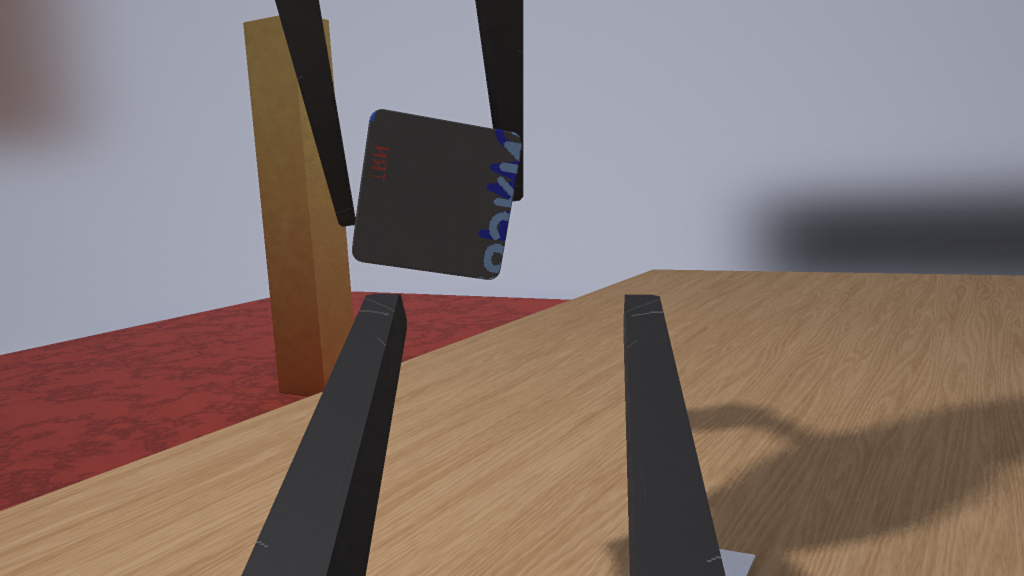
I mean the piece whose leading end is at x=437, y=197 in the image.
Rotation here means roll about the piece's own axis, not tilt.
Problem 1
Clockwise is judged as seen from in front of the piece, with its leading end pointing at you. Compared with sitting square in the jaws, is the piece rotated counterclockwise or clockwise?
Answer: clockwise
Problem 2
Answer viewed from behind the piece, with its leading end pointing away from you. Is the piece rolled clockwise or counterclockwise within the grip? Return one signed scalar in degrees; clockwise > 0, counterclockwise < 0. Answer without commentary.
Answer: -17
